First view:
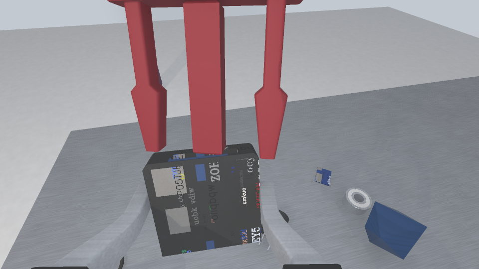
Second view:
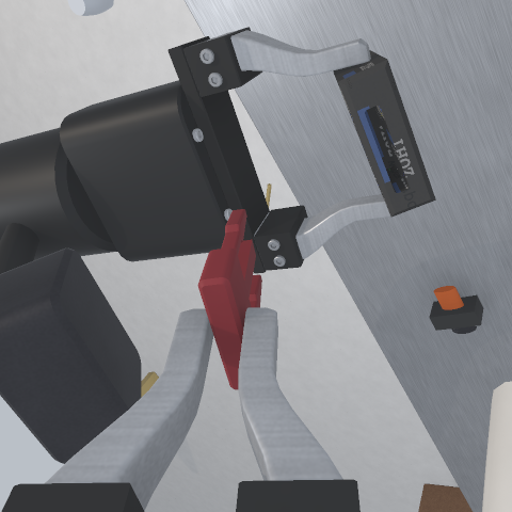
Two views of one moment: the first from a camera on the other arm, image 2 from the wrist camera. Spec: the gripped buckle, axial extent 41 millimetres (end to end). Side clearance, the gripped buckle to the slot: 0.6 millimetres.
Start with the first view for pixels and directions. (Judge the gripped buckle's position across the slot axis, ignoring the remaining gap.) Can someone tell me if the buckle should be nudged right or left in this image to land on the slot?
It should be nudged left.
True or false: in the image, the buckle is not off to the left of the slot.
True
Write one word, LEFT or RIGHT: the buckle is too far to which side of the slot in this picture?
RIGHT
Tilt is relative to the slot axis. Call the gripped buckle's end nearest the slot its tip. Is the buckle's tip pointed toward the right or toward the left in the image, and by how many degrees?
Toward the left, 4°
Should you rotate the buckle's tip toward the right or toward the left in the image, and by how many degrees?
Toward the right, 4°
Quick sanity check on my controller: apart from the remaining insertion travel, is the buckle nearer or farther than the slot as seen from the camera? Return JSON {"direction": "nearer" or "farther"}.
{"direction": "nearer"}
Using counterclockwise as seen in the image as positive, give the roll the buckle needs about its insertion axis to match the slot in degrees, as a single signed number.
15
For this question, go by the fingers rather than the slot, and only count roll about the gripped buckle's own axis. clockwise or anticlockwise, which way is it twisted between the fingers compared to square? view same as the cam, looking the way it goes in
anticlockwise
